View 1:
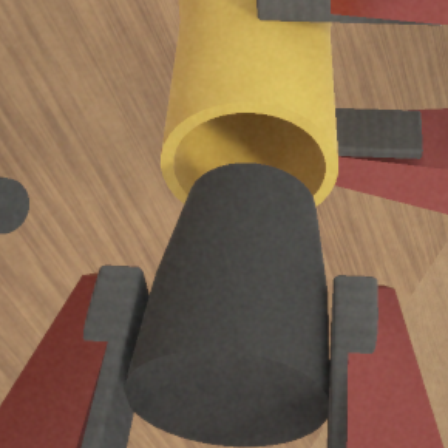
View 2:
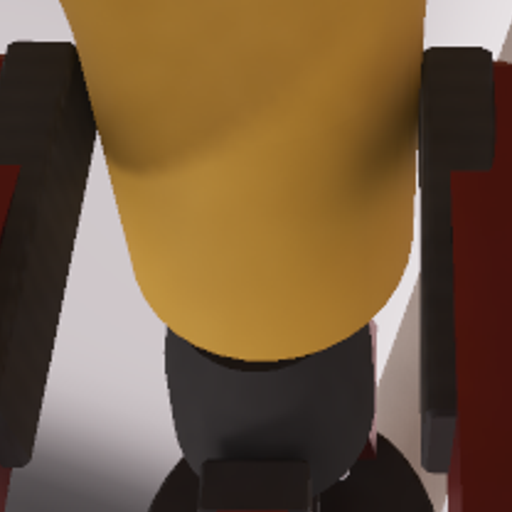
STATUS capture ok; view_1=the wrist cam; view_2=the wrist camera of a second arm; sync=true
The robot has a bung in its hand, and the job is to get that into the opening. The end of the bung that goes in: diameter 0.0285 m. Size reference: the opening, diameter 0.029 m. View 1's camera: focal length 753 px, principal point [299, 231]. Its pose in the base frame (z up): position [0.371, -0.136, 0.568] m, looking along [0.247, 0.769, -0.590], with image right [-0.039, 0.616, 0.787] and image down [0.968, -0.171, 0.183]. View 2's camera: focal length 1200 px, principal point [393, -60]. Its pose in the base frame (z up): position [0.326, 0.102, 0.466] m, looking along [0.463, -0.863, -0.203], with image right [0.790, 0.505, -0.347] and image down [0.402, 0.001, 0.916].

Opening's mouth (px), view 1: [250, 169]
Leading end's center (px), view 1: [252, 208]
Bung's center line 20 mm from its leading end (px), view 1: [240, 300]
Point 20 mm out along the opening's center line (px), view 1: [246, 253]
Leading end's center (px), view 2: [261, 282]
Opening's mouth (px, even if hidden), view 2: [272, 227]
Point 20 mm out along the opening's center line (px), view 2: [280, 311]
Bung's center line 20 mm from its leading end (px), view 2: [269, 348]
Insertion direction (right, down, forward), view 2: [0.02, -0.72, -0.70]
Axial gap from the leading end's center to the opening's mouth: 11.3 mm
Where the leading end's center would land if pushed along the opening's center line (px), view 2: [255, 233]
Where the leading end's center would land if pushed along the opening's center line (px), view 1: [253, 162]

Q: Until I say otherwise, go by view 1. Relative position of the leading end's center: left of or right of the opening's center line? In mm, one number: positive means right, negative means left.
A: 0.7

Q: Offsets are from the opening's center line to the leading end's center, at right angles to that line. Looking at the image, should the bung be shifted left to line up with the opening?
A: Yes

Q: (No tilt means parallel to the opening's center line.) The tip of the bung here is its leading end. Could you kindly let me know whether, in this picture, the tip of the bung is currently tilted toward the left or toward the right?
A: The tip is tilted toward the right.

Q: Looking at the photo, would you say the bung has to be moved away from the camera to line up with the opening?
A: Yes

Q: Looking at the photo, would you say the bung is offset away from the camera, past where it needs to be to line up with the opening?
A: No
